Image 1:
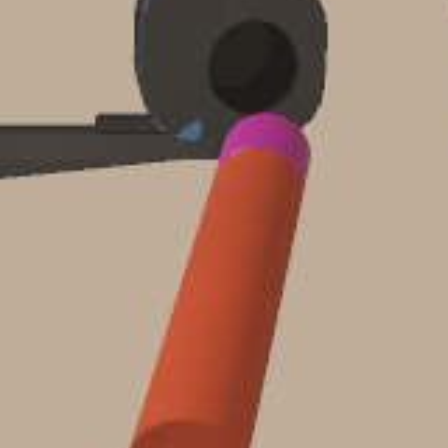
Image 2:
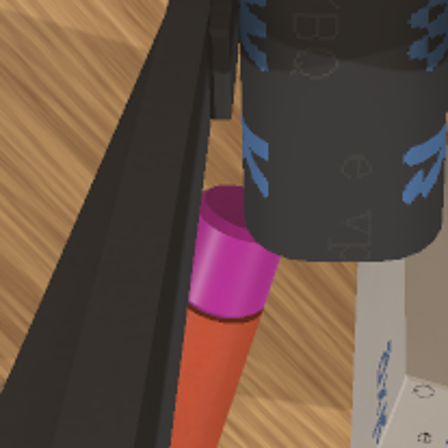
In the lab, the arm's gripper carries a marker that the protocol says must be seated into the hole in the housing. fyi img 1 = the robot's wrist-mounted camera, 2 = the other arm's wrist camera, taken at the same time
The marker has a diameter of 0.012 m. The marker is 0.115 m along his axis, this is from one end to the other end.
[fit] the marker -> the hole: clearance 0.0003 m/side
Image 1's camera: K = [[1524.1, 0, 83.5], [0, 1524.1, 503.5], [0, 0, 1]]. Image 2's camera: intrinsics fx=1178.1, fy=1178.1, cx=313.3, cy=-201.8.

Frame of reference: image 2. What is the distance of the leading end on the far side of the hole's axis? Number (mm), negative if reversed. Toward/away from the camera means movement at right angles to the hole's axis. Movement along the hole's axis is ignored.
+2.0
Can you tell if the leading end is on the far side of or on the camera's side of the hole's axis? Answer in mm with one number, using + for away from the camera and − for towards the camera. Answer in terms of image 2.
+2.0
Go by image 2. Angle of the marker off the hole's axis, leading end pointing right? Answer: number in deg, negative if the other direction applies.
+18.0
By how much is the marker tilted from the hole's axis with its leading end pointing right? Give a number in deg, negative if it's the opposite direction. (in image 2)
+18.0
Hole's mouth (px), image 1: (253, 67)
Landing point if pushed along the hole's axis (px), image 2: (243, 159)
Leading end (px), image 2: (245, 207)
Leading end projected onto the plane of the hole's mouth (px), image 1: (262, 144)
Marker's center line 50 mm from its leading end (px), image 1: (216, 349)
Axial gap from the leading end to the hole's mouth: 6.8 mm
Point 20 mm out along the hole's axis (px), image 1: (269, 82)
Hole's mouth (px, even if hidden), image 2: (332, 168)
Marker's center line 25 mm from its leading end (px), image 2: (184, 390)
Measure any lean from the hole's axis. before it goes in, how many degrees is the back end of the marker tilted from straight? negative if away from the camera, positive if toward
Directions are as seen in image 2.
+11.7°
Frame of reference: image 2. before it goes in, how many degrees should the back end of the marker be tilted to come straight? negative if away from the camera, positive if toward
-11.7°
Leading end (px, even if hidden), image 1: (267, 151)
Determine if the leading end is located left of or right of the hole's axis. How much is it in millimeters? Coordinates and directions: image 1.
Right, 1.6 mm
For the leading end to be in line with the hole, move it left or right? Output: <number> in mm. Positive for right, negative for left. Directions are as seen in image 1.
-1.6
